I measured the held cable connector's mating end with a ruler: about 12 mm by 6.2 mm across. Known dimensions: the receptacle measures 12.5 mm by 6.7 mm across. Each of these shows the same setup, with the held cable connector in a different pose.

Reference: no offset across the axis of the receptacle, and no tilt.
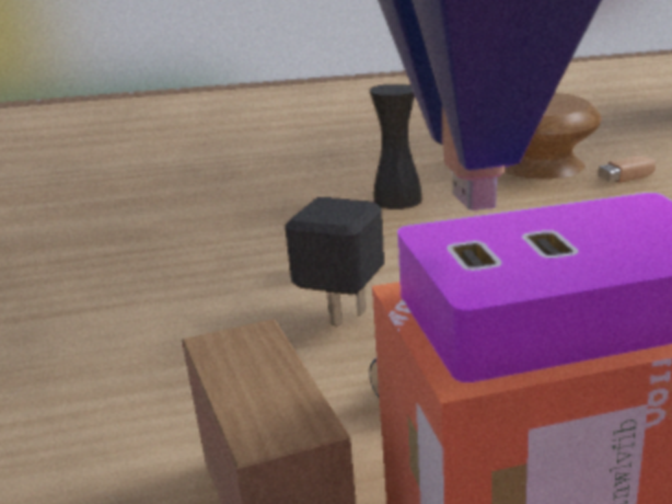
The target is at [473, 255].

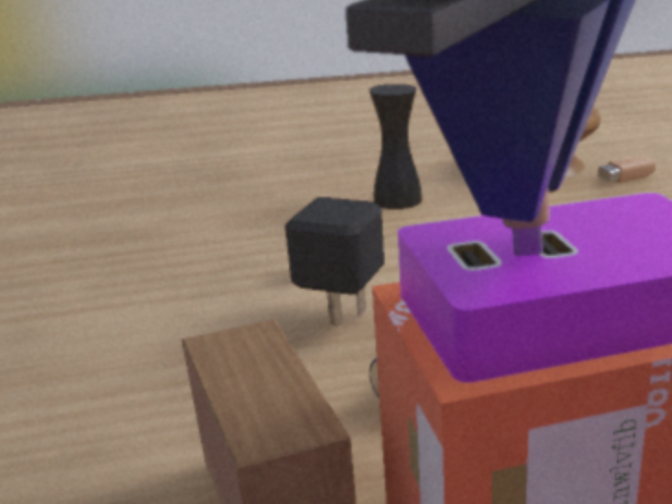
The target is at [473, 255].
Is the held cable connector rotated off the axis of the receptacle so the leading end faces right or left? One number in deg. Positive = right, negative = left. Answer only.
6
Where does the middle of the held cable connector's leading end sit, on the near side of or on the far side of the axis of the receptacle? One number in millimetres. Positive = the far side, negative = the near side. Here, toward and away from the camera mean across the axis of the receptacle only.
5
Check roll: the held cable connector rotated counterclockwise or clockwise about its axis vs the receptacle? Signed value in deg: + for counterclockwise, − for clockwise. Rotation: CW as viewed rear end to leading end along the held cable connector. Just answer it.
-21
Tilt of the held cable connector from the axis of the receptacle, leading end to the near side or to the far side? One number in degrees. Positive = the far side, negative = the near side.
3

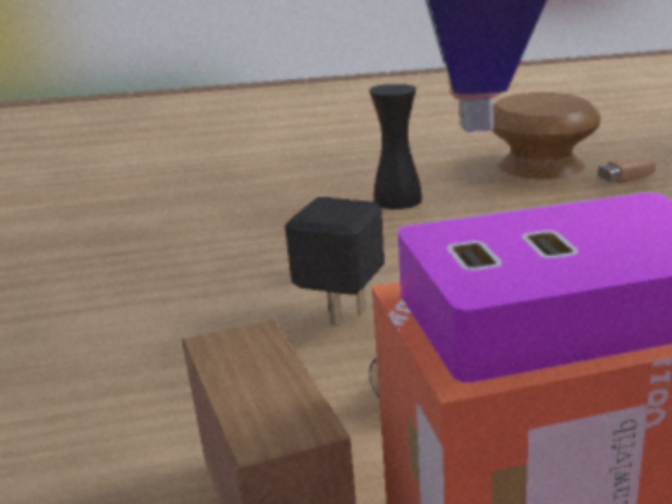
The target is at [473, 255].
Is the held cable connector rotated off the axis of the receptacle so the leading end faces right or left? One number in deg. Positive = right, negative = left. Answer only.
2
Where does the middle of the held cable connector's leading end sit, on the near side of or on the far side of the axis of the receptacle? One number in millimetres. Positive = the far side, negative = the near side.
14
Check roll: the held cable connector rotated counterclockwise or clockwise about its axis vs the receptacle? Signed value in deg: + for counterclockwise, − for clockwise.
-13
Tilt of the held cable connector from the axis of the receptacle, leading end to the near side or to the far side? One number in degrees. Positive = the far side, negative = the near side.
-8

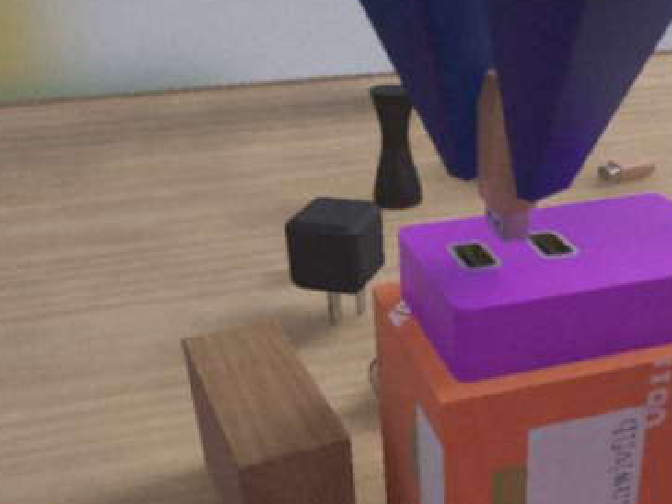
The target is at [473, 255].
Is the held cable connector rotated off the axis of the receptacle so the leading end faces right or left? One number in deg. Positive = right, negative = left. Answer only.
0
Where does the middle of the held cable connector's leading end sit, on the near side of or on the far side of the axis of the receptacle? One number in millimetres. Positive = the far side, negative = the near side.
-3
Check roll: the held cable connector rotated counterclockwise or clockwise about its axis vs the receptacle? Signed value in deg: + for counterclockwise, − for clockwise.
-1
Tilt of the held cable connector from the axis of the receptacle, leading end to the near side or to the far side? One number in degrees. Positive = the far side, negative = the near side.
0
